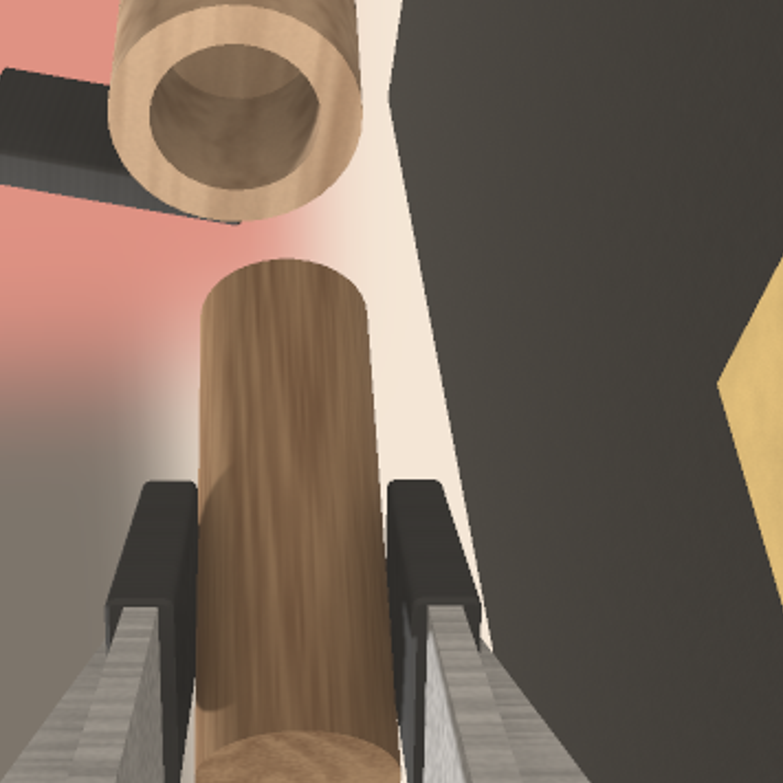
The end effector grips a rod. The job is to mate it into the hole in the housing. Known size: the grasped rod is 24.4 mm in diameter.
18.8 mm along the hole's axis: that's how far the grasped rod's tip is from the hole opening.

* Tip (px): x=283, y=320
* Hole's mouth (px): x=235, y=120
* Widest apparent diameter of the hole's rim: 172 px
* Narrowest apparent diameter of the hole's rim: 145 px
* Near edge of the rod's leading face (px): x=285, y=258
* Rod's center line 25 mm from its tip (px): x=287, y=453
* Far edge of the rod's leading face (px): x=282, y=376
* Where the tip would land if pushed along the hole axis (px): x=283, y=236
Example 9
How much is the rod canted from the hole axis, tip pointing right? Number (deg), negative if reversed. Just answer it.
-1
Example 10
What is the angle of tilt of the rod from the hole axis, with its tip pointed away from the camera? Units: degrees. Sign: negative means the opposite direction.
-4
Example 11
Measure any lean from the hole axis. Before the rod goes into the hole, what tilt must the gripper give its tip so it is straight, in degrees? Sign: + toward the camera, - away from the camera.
-4°
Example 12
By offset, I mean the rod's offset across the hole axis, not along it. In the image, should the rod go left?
Yes
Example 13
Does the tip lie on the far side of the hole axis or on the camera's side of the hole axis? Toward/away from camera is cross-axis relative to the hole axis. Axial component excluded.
Far side
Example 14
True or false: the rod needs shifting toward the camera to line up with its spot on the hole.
True
